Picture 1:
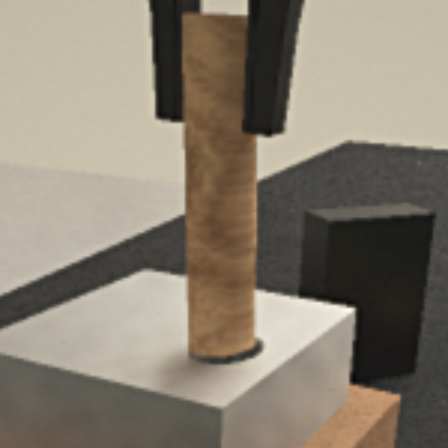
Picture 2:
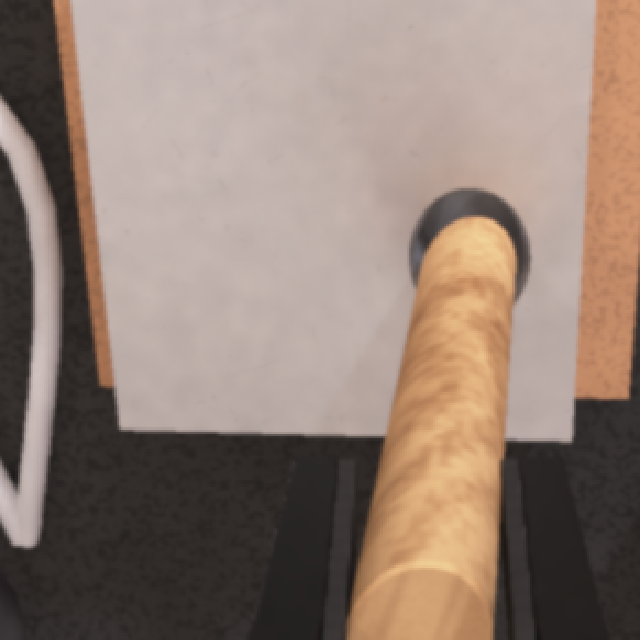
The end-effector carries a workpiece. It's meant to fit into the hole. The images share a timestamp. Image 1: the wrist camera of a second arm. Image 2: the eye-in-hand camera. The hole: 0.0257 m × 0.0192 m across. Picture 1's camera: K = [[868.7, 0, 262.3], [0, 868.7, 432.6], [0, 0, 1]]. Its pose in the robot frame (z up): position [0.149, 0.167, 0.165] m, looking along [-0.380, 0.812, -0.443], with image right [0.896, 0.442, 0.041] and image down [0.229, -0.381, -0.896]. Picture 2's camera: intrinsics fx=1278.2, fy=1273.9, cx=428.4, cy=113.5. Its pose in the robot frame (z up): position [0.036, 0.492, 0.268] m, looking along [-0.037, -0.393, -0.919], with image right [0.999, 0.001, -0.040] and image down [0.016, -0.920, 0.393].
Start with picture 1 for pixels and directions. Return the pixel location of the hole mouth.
(226, 347)
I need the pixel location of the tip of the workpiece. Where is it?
(222, 347)
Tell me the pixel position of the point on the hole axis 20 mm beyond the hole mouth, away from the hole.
(228, 282)
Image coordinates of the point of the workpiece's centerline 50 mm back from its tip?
(221, 170)
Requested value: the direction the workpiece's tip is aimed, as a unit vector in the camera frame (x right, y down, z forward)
[-0.01, 0.92, 0.39]
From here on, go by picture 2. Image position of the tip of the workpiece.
(467, 272)
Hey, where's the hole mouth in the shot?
(469, 259)
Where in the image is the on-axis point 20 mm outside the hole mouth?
(468, 321)
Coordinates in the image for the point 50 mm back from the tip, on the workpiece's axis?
(444, 440)
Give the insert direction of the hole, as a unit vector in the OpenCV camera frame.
[0.04, -0.39, 0.92]
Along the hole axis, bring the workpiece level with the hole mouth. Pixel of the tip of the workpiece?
(467, 270)
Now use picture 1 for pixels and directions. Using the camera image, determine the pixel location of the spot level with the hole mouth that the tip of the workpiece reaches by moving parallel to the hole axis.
(222, 349)
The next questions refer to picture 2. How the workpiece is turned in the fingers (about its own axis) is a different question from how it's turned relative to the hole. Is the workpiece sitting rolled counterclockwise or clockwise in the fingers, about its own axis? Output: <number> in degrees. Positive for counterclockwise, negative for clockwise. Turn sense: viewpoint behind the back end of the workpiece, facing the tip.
-17
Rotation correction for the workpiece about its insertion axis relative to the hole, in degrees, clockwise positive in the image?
-16
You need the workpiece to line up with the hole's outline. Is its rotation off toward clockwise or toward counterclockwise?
It's off toward clockwise.
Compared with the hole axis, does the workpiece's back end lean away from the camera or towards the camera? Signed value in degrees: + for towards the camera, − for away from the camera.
3
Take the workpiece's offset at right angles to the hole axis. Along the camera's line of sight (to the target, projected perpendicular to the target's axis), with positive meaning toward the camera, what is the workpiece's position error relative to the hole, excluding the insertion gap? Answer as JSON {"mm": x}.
{"mm": -2.3}
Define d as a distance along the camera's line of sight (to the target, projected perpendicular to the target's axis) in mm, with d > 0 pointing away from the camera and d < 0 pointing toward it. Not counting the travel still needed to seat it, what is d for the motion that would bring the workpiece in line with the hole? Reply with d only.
-2.3
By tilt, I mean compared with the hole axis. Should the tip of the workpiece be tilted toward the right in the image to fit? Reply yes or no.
no
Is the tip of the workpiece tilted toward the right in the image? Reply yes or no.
yes
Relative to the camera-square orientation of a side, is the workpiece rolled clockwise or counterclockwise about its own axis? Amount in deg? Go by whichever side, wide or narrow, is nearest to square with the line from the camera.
clockwise, 10°
